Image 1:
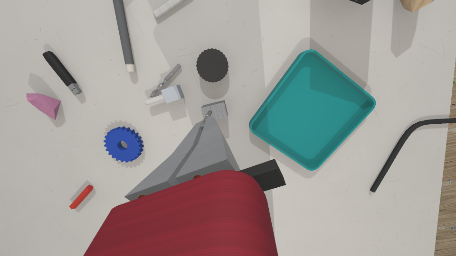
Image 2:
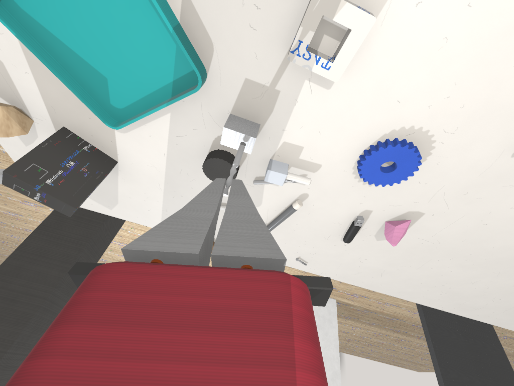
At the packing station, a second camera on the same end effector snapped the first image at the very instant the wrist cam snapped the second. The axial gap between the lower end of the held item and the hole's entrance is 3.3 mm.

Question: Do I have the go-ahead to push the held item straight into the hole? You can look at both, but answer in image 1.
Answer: Yes. It's lined up and straight, so push it straight in.
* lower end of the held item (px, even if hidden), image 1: (209, 112)
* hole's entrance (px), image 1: (210, 112)
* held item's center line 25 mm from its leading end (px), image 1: (207, 117)
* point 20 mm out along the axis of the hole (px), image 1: (208, 115)
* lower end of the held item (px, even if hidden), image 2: (242, 146)
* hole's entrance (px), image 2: (243, 144)
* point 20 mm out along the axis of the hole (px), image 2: (237, 158)
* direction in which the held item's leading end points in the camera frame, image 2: [0.17, -0.74, 0.65]
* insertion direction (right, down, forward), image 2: [0.17, -0.74, 0.65]
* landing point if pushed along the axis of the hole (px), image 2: (243, 144)
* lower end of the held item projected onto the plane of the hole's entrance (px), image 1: (209, 112)
